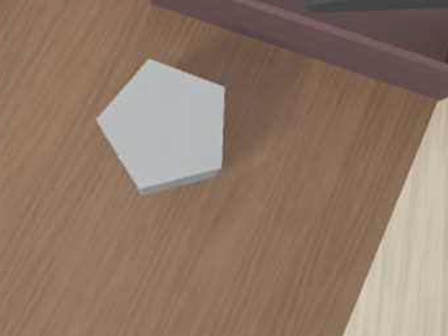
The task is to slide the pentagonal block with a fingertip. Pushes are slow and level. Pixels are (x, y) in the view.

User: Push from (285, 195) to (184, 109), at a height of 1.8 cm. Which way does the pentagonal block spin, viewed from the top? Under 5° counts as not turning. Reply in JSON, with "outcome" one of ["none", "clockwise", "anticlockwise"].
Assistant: {"outcome": "anticlockwise"}
